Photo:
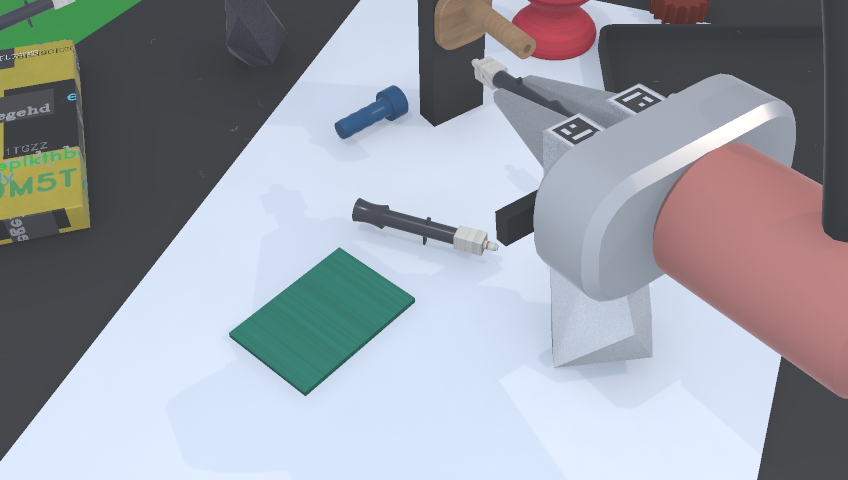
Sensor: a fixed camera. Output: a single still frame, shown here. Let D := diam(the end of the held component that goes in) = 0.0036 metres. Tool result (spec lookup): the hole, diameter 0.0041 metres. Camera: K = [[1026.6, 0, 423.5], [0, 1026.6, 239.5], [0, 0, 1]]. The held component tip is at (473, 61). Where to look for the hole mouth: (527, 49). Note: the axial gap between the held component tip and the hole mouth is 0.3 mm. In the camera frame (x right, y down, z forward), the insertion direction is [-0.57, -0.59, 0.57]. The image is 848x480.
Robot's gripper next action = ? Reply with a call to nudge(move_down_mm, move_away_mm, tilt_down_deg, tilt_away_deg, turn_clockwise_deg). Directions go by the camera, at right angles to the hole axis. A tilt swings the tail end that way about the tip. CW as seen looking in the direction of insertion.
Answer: nudge(-17.8, 23.9, 4, 8, 0)
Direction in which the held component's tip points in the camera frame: [-0.53, -0.50, 0.69]
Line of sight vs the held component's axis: 43 degrees
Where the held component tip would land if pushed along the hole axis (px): (473, 61)
